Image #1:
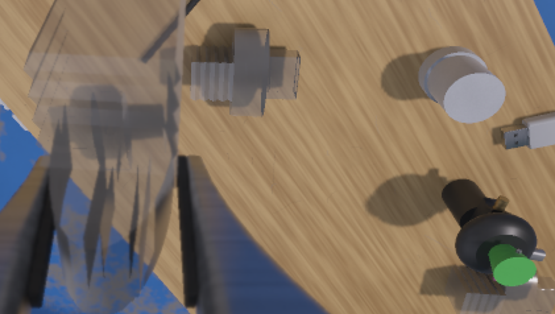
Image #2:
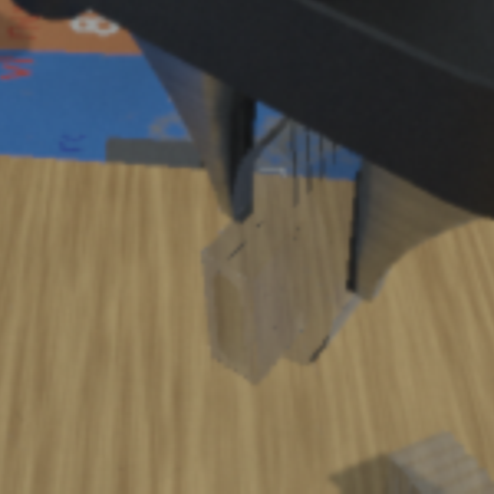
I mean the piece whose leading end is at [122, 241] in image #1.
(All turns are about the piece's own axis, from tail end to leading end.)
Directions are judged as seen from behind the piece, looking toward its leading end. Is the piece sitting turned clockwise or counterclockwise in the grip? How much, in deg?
5.4° clockwise
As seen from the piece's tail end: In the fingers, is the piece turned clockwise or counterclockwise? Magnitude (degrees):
5.4° clockwise
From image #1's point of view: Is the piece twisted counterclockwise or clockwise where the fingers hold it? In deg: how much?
5.4° clockwise
